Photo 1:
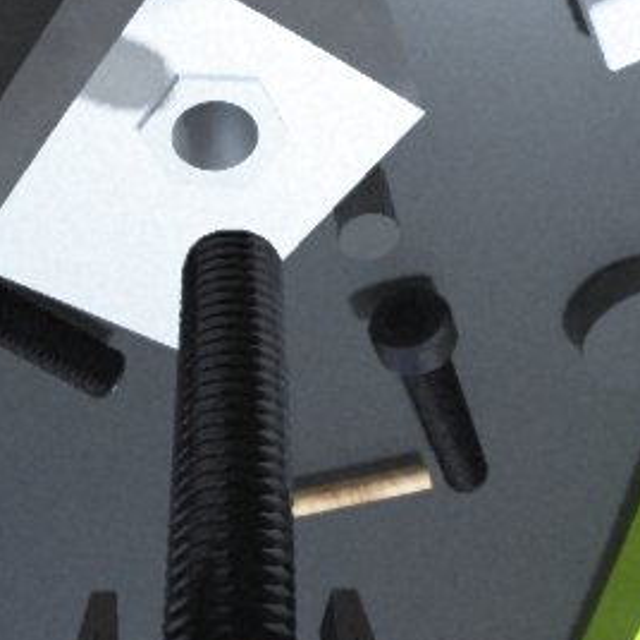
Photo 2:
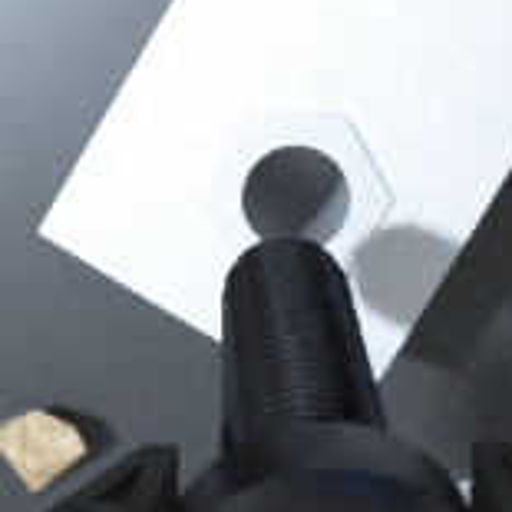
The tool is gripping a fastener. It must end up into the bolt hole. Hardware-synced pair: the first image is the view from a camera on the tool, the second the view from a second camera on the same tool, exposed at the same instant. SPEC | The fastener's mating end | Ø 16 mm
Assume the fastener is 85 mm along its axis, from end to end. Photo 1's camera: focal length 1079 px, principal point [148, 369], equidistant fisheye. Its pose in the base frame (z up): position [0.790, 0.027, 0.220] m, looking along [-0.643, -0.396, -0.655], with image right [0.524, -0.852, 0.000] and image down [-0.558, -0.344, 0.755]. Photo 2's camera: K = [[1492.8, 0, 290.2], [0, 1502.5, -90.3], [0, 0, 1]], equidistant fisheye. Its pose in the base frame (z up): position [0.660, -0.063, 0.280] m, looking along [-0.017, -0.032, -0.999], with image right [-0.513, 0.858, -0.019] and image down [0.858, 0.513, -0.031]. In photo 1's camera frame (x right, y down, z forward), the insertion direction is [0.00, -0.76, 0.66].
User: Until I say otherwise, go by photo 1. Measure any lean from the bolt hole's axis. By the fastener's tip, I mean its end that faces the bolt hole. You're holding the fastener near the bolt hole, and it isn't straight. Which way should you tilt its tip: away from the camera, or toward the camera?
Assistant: toward

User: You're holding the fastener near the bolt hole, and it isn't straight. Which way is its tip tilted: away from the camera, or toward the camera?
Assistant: away
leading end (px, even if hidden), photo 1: [232, 265]
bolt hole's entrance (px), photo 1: [214, 136]
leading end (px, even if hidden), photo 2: [285, 293]

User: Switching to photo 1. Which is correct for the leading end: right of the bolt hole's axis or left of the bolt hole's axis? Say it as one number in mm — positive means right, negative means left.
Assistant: 1.3

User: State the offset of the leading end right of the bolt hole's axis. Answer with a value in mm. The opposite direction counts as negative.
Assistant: 1.3
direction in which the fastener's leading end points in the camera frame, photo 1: [0.06, -0.71, 0.71]
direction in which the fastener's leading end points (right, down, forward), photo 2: [-0.04, -0.04, 1.00]
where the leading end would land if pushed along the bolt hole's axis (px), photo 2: [291, 233]
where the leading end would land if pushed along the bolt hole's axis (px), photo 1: [219, 113]
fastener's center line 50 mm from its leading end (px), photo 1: [231, 523]
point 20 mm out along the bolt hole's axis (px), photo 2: [293, 222]

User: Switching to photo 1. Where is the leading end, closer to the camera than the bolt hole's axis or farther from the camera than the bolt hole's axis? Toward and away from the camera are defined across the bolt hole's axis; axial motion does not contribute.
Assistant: closer

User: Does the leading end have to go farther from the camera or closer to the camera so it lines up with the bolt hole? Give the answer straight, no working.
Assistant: farther
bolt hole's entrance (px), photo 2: [295, 199]
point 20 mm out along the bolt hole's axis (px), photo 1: [220, 205]

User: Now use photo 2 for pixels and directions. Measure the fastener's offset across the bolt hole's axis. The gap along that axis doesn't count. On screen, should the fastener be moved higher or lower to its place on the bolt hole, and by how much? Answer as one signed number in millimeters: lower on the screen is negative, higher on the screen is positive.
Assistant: +5.3 mm

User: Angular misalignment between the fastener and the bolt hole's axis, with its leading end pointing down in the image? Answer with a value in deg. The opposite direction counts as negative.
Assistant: -4.0
